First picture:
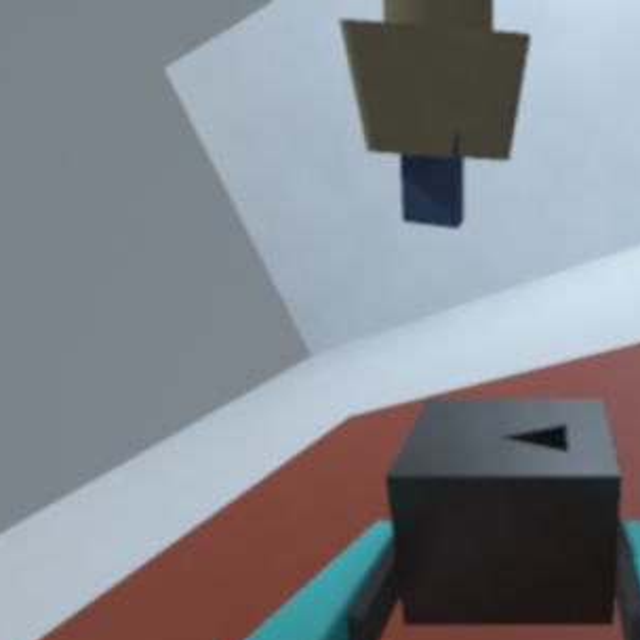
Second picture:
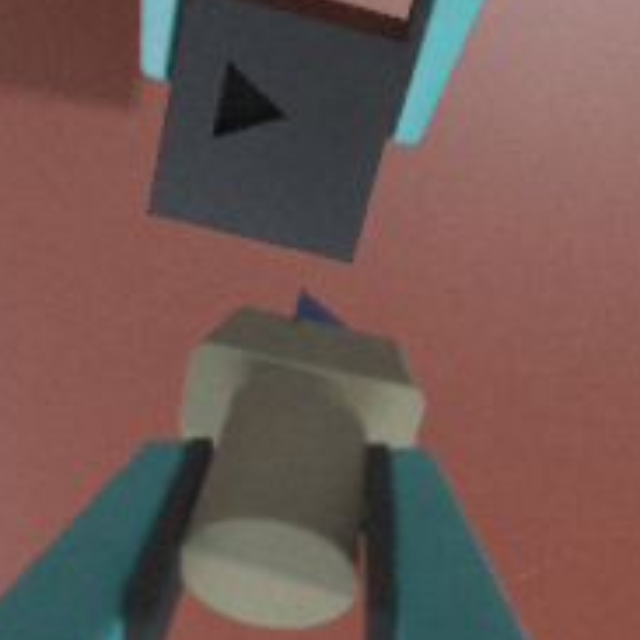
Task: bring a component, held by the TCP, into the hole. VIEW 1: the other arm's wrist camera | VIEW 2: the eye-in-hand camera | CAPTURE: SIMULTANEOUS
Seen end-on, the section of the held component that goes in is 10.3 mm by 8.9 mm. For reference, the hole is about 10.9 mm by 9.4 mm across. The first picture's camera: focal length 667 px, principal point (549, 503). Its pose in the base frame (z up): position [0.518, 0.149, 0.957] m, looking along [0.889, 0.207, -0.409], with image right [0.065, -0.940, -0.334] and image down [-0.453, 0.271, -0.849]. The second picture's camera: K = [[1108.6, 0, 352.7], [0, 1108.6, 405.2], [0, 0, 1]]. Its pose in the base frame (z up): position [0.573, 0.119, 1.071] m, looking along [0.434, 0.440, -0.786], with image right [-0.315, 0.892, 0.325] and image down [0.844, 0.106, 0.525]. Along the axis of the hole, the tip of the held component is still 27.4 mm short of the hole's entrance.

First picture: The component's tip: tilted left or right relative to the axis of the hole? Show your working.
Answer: Tip at (442, 224)
20 mm back along its center line: (439, 67)
If it were straight, that would be at (431, 67)
The difference has a component of 8.3 px right
At about 7.35 px/mm, that's 8.3 / 7.35 = 1.1 mm
Its rear end leans asin(1.1 / 20) = 3° that way, so its tip points left
Answer: Left
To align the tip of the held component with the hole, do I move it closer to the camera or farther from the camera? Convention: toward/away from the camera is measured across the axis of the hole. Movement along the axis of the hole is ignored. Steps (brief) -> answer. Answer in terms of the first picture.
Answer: The first picture: tip at (442, 224), hole at (544, 437)
The second picture: tip at (317, 329), hole at (241, 105)
Let g be the gap along the axis, d the offset away from the first picture's camera, and s the offset to the right in the first picture
s ≈ -14.0 mm
In the first picture it looks 32.2 mm out along the axis: 0.93 g + 0.36 d + 0.03 s = 32.2
In the second picture it looks 21.4 mm out along the axis: 0.23 g + 0.95 d + 0.22 s = 21.4
Solving: g = 27.7 mm, d = 19.1 mm
Answer: Closer
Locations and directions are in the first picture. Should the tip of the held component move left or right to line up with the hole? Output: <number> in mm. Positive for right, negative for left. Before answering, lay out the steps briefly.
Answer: Tip at (442, 224), hole at (544, 437)
Gap along the axis ≈ 27.4 mm
Pushed straight in, it lands at (453, 398)
Its miss has a component of 89.0 px left
Scale that way ≈ 6.36 px/mm
Offset = 89.0 / 6.36 = 14.0 mm
Answer: 14.0
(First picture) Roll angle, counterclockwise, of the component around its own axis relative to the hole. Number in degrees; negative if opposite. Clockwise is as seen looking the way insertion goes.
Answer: 2
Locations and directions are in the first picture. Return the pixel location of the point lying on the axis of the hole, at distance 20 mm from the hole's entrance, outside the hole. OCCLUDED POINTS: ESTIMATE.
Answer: (544, 296)
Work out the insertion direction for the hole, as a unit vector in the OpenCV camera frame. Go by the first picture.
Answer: [0.00, 0.89, 0.45]
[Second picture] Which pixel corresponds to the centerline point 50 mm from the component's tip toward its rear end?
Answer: (272, 552)
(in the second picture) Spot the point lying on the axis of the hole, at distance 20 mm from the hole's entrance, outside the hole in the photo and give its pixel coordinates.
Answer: (228, 141)
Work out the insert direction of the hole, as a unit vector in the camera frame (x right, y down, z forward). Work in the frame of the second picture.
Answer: [-0.01, -0.46, 0.89]
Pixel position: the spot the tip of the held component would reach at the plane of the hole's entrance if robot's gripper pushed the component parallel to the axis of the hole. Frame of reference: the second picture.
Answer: (321, 254)
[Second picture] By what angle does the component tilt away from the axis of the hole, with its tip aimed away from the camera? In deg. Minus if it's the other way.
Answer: 1
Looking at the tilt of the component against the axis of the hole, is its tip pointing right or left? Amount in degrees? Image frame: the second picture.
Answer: Right, 3°
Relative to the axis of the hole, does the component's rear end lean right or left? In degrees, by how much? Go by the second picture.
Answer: Left, 3°
